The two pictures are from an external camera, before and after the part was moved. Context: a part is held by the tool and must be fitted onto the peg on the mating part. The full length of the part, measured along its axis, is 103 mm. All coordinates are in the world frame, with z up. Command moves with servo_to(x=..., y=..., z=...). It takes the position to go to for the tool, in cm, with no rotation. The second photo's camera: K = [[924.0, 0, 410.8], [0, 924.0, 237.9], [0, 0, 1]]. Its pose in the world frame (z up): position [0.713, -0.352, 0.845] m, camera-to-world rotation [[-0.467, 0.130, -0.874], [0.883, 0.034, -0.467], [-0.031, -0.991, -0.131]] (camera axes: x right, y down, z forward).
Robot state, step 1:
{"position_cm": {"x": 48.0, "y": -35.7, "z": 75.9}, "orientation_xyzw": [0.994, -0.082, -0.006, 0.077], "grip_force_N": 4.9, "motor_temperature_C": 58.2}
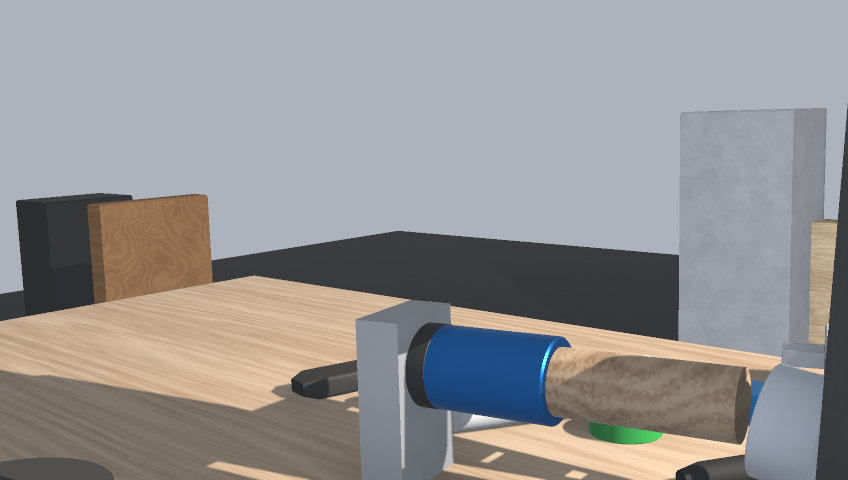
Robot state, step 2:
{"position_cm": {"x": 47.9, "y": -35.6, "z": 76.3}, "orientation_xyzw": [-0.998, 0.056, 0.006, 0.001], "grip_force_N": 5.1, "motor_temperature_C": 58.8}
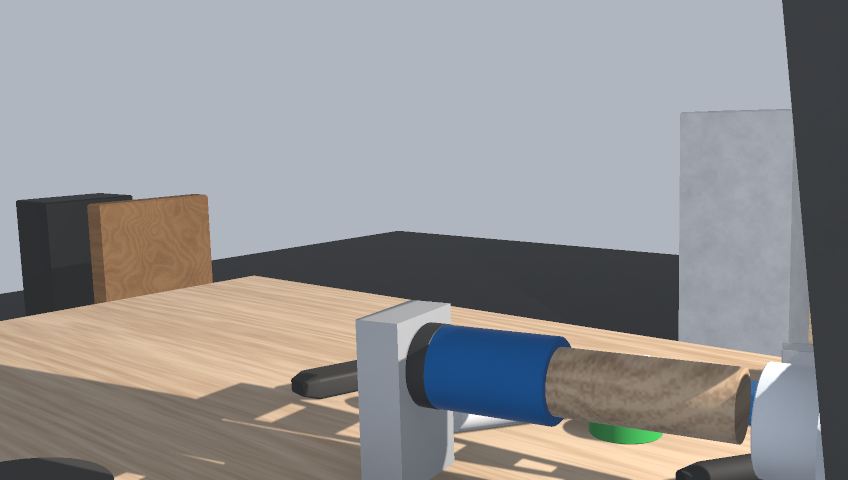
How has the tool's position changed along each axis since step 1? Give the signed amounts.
{"x": -0.1, "y": 0.1, "z": 0.4}
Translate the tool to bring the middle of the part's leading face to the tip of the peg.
servo_to(x=47.9, y=-36.1, z=76.6)
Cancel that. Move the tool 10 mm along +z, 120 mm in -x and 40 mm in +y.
servo_to(x=35.9, y=-31.6, z=77.3)
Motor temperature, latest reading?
58.8 C
